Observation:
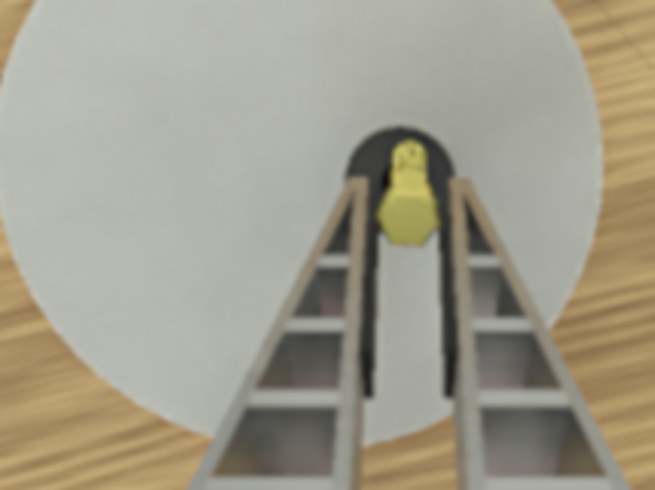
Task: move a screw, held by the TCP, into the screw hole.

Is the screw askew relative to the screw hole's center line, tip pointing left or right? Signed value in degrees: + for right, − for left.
0
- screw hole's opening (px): [400, 184]
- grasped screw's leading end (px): [409, 155]
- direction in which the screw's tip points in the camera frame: [0.00, -0.20, 0.98]
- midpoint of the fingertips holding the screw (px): [408, 204]
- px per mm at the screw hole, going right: 5.8
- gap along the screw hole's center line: 2 mm
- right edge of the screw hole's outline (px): [418, 184]
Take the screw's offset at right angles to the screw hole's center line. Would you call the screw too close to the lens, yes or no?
Yes
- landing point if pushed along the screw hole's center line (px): [409, 151]
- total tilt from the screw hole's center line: 0 degrees
